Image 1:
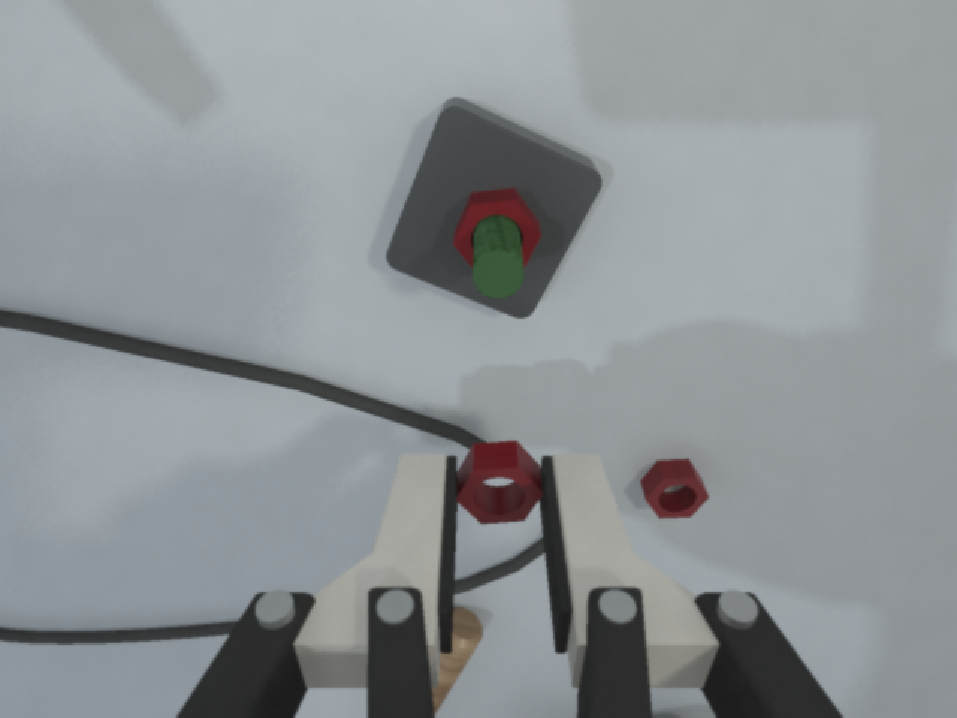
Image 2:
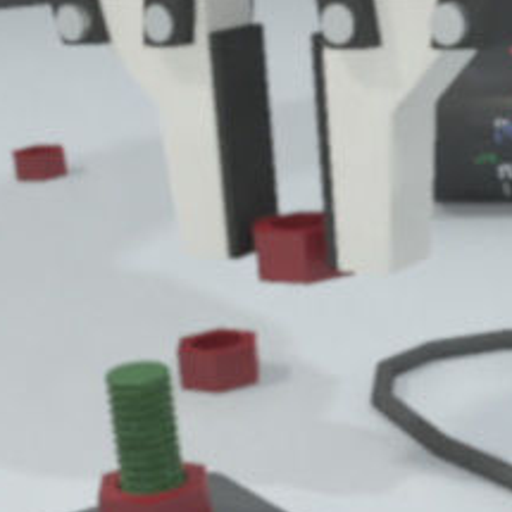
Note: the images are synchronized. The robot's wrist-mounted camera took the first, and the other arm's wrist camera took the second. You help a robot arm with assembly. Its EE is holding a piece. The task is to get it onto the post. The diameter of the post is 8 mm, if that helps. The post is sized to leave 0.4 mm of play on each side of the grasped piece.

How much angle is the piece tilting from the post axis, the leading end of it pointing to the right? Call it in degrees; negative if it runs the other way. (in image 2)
-0.9

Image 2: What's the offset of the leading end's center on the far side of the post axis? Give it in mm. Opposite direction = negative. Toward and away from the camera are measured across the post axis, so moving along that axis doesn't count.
28.2

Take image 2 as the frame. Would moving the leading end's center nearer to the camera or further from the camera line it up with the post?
nearer

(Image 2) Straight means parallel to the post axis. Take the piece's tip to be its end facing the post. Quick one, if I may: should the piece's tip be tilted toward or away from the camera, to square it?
Away

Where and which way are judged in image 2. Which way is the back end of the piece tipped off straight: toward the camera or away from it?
The back end is tipped away from the camera.

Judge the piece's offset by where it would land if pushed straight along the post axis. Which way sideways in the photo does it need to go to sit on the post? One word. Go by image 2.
left
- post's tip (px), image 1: (498, 275)
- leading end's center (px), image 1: (498, 468)
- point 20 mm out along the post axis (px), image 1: (500, 345)
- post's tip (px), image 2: (137, 371)
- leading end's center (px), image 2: (306, 272)
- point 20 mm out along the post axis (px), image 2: (114, 204)
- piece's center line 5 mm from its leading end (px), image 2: (303, 235)
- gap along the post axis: 1.7 mm
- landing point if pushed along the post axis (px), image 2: (307, 284)
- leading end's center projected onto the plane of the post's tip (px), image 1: (498, 461)
